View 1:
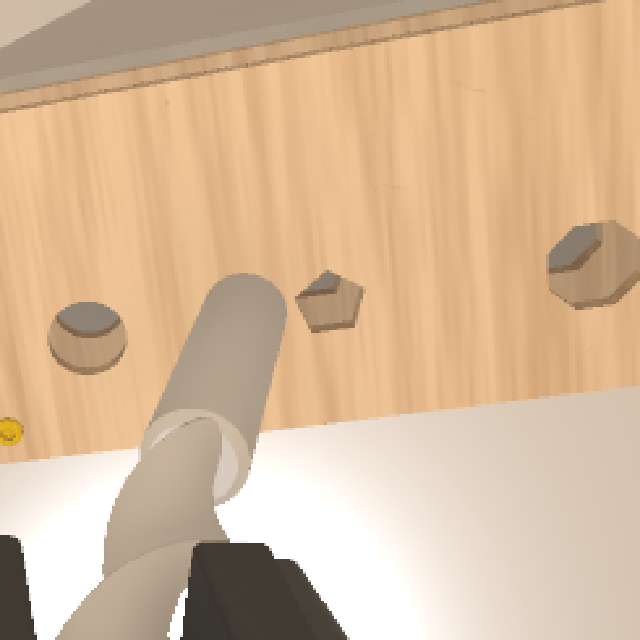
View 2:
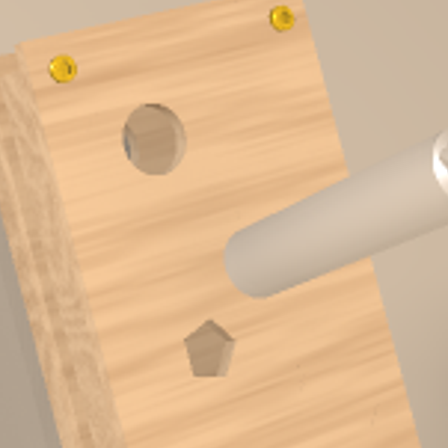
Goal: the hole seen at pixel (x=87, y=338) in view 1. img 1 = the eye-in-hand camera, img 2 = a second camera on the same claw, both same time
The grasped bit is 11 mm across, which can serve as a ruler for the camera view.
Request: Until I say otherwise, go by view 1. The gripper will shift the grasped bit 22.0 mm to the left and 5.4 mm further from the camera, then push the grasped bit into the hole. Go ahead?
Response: No. Swing the grasped bit's rear end 11 deg to the right and 3 deg further from the camera, pivoting on its leading end. Then make that move, and slide it straight in.
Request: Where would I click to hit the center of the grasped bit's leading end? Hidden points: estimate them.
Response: [245, 310]
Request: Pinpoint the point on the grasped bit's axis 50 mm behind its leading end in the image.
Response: [193, 460]
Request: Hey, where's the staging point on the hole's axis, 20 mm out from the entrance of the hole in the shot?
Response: [84, 391]
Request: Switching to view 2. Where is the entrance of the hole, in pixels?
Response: [154, 139]
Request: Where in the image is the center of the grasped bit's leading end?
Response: [251, 264]
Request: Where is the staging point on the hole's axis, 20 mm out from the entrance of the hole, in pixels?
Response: [222, 122]
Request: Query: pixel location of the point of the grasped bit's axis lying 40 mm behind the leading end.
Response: [417, 190]
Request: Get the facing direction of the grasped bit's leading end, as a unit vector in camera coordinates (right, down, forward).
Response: [-0.41, 0.31, 0.86]
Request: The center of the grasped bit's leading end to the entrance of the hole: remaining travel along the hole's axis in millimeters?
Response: 10.5 mm
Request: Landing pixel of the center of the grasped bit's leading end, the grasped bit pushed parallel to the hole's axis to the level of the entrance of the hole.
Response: [214, 267]
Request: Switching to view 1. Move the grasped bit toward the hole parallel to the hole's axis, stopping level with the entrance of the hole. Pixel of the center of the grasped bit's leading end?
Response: [238, 285]
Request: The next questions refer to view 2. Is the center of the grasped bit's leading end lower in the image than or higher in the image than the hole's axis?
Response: lower
